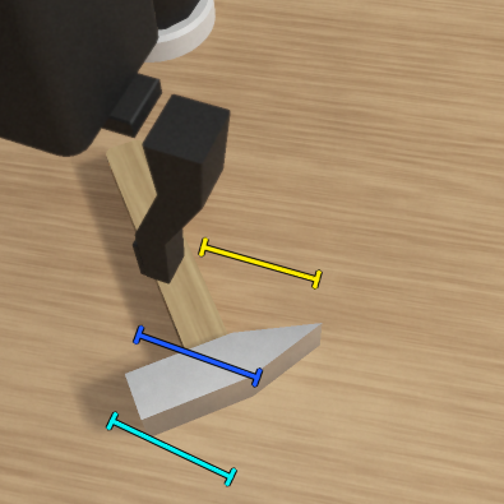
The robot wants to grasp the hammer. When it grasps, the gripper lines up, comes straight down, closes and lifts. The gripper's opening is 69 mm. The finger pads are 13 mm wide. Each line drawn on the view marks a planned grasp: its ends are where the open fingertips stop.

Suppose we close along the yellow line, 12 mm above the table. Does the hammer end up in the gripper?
No.
